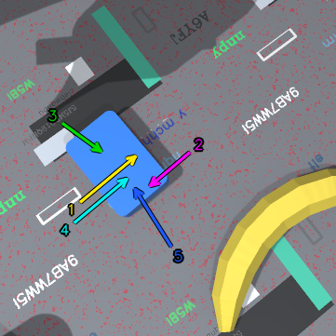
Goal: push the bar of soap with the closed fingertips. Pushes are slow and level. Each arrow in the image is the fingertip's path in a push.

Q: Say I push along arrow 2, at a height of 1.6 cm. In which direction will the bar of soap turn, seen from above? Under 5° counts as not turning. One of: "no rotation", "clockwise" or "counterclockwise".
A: clockwise
